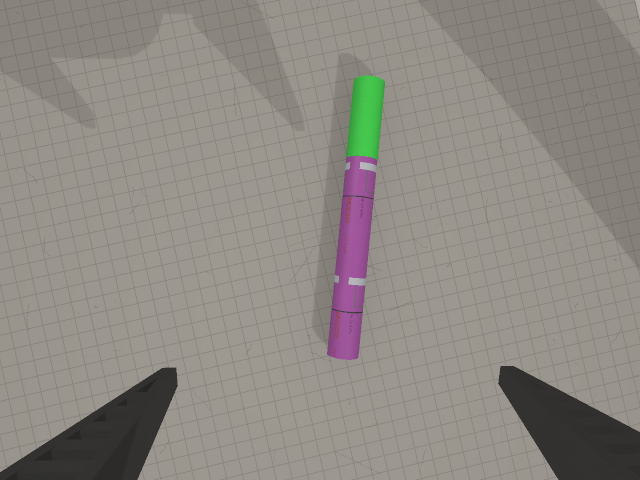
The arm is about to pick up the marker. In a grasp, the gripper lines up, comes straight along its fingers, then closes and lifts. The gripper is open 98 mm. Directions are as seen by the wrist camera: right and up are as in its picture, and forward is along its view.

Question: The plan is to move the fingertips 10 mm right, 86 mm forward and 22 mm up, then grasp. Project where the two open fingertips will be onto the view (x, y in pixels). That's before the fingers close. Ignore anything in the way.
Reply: (256, 277) and (446, 277)

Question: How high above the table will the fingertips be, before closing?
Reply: 6 mm

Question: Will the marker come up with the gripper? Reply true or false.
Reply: true

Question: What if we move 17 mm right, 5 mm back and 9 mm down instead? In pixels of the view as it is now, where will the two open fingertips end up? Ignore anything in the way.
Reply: (230, 412) and (565, 409)

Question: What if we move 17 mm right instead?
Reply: (232, 376) and (553, 374)

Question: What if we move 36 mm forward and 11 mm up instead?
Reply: (209, 317) and (459, 316)

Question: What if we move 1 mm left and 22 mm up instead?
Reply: (174, 304) and (496, 304)
